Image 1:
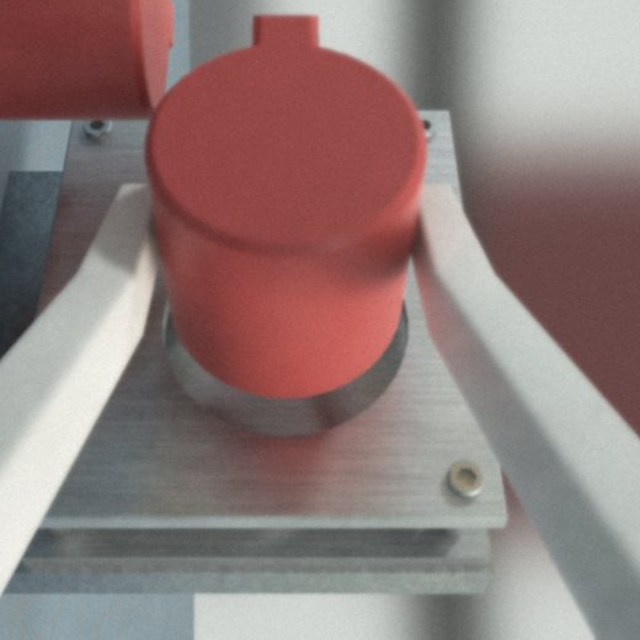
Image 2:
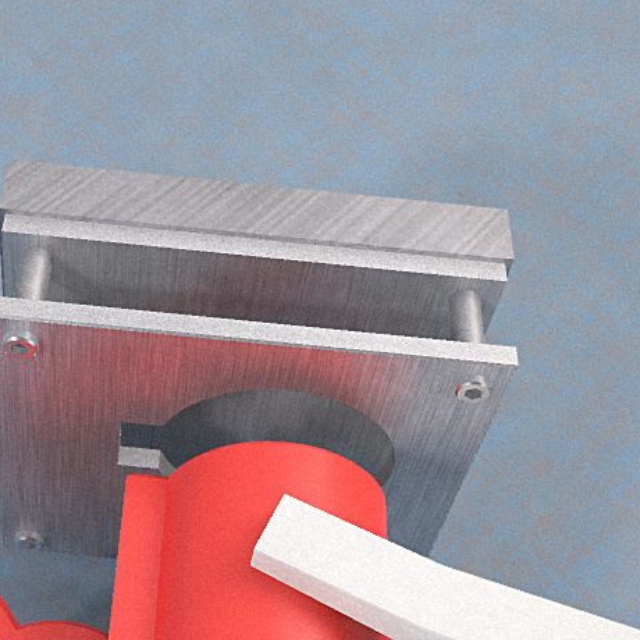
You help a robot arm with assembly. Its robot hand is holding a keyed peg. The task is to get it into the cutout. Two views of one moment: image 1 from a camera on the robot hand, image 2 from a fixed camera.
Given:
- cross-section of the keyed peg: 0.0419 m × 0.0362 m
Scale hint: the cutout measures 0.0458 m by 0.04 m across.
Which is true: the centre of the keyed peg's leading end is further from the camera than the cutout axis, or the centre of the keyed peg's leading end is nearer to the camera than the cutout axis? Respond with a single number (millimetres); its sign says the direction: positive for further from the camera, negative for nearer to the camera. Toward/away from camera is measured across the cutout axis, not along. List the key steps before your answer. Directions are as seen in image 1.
Image 1: leading end at (285, 295), cutout at (285, 320)
Image 2: leading end at (272, 497), cutout at (273, 458)
Let g be the gap along the axis, d the offset away from image 1's camera, and s the offset to the right in image 1
s ≈ 0.0 mm
In image 1 it looks 3.7 mm out along the axis: 0.51 g + 0.86 d = 3.7
In image 2 it looks 6.3 mm out along the axis: 0.85 g - 0.06 d - 0.52 s = 6.3
Solving: g = 7.4 mm, d = -0.1 mm
So: -0.1
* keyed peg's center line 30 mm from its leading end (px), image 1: (285, 175)
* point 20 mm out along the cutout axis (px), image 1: (285, 249)
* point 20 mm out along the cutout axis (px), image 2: (270, 569)
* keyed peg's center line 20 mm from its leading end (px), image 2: (270, 614)
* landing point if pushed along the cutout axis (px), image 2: (273, 458)
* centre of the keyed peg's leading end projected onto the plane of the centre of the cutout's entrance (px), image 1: (285, 320)
